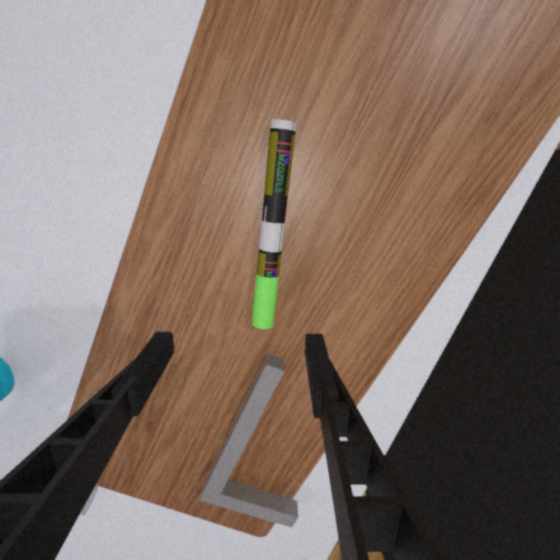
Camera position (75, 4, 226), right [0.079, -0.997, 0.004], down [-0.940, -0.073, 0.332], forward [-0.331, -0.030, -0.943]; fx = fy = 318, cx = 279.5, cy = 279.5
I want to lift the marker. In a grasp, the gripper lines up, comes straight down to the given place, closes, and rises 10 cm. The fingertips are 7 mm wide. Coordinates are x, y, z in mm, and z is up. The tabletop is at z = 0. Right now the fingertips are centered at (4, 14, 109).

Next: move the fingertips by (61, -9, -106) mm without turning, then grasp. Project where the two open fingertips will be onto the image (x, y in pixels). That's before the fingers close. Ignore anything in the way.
(232, 182) and (314, 183)

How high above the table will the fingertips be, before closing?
2 mm

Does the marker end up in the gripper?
Yes

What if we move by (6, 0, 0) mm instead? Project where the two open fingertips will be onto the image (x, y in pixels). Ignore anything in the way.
(173, 329) and (306, 331)

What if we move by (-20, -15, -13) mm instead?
(215, 366) and (329, 367)

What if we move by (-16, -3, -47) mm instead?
(205, 325) and (300, 326)

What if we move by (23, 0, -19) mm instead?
(185, 276) and (306, 278)
